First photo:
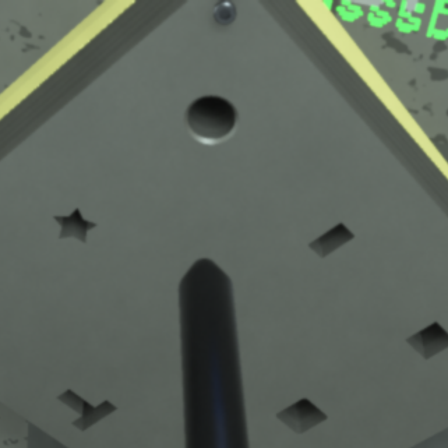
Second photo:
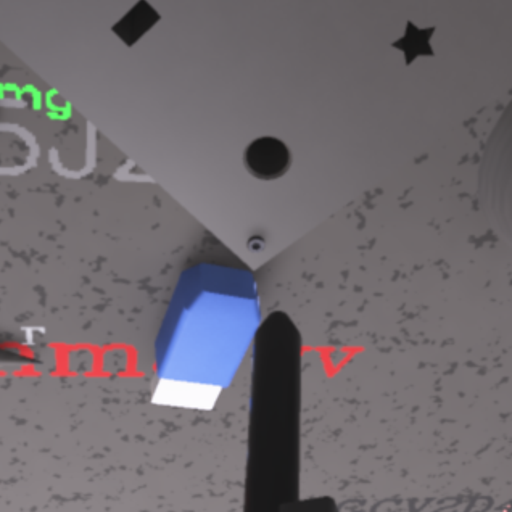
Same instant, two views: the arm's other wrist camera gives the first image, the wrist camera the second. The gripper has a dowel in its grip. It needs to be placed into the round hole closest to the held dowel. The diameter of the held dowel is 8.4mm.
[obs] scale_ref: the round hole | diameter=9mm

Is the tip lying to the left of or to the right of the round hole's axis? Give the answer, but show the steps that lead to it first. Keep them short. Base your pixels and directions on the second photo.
Tip at (278, 319), round hole at (267, 158)
Gap along the axis ≈ 47.5 mm
Pushed straight in, it lands at (271, 169)
Its miss has a component of 3.6 px to the right
Scale that way ≈ 4.78 px/mm
Offset = 3.6 / 4.78 = 0.8 mm
Final answer: right
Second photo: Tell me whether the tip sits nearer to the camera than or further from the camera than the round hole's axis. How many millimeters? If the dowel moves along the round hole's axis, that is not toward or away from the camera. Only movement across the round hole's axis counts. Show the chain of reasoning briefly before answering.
The second photo: tip at (278, 319), round hole at (267, 158)
The first photo: tip at (204, 268), round hole at (211, 120)
Let g be the gap along the axis, d the offset away from the second photo's camera, and s the offset to the right in the second photo
s ≈ 0.8 mm
In the second photo it looks 27.3 mm out along the axis: 0.52 g + 0.85 d = 27.3
In the first photo it looks 22.3 mm out along the axis: 0.52 g - 0.85 d + 0.05 s = 22.3
Solving: g = 47.7 mm, d = 3.0 mm
Final answer: further, 3.0 mm
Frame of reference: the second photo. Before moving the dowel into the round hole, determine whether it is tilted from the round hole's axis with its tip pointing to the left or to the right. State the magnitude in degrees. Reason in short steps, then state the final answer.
Tip at (278, 319)
30 mm back along its center line: (273, 447)
If it were straight, that would be at (283, 445)
The difference has a component of 10.4 px to the left
At about 6.35 px/mm, that's 10.4 / 6.35 = 1.6 mm
Its back end leans asin(1.6 / 30) = 3° that way, so its tip points to the right
Final answer: right, 3 degrees
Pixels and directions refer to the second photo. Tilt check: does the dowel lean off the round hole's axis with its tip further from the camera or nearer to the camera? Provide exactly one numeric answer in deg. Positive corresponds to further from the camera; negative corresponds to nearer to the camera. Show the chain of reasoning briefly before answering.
If it were straight, the dowel would be seen about 41° from end-on
It's seen about 42° from end-on
Its back end leans 42 - 41 = 1° further from the camera, so its tip points nearer to the camera
Final answer: -1
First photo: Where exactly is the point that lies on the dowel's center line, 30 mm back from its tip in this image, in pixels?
(214, 404)
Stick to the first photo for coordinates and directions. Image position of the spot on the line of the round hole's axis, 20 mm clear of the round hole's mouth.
(211, 181)
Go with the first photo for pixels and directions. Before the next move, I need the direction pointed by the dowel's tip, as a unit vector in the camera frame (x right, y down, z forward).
[-0.08, -0.71, 0.70]
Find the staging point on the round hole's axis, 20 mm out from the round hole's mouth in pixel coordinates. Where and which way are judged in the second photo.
(269, 214)
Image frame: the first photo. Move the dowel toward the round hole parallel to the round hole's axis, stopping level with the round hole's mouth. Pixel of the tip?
(206, 106)
